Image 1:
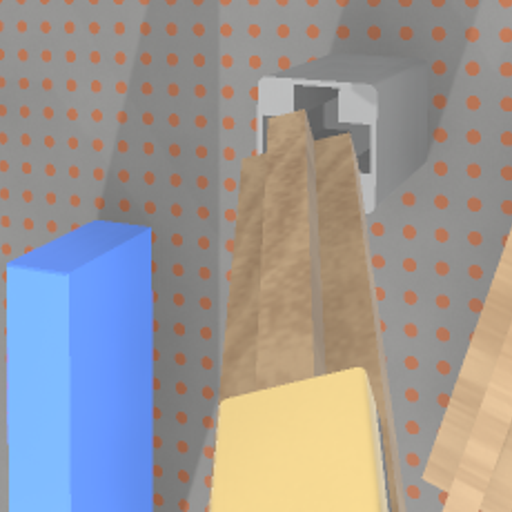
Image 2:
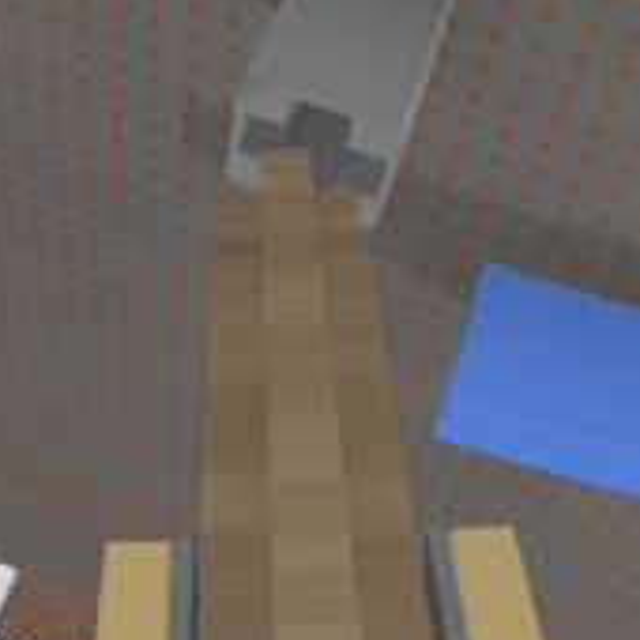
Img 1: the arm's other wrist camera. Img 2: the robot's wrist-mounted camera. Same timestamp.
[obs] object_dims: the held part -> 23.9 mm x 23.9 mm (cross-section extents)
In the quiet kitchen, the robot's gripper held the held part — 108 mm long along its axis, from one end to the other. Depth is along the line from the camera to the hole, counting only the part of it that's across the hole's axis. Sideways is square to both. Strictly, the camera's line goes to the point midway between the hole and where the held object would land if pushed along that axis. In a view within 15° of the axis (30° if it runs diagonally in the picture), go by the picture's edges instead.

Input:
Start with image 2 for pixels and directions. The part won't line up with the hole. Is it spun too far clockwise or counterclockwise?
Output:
It's spun 12° too far counterclockwise.

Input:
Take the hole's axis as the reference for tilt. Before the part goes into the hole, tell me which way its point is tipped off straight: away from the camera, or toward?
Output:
Away

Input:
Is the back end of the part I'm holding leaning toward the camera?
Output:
Yes.

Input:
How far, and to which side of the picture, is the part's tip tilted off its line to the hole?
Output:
13° to the left

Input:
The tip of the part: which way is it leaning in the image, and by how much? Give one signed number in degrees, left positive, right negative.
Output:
13°

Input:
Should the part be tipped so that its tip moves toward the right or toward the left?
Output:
Its tip should move toward the right.

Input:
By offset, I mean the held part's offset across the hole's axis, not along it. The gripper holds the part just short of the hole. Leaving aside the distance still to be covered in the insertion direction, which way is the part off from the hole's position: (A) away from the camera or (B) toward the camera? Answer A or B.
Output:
B

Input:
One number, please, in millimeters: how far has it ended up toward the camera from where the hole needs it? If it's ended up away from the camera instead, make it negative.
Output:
+2.8 mm
